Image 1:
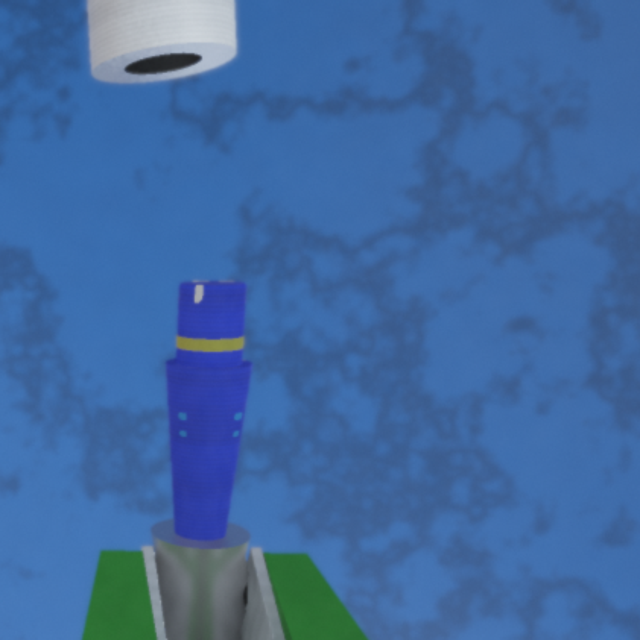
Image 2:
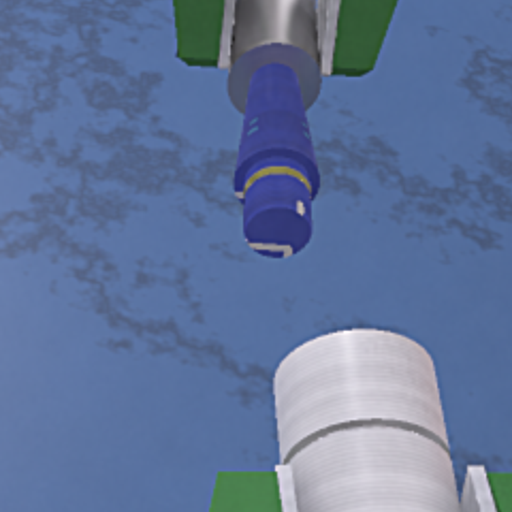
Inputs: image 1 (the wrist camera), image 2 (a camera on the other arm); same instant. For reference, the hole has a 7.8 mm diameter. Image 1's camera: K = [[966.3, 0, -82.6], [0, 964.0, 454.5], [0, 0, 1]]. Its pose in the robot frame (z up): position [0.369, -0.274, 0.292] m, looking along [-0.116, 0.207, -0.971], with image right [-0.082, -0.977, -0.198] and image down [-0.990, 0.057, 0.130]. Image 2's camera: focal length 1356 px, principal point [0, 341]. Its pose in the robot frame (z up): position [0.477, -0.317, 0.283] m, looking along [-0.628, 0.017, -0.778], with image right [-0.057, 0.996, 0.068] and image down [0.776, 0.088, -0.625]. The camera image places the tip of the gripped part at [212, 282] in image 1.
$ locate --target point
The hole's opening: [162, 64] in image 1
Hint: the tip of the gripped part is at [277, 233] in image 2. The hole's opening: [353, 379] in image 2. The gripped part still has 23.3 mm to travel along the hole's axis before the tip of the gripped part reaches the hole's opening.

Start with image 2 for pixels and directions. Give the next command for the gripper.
Swing the gripped part's tail end 2.4° to the left and 7.7° nearer to the camera, pivoting on its tip. Shift the gripped part 5.7 mm to the right and 2.9 mm nearer to the camera. Then guide it straight in.
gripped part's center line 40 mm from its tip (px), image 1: [196, 610]
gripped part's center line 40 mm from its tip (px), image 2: [272, 41]
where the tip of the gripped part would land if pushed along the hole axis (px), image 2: [295, 403]
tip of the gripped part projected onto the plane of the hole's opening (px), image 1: [202, 68]
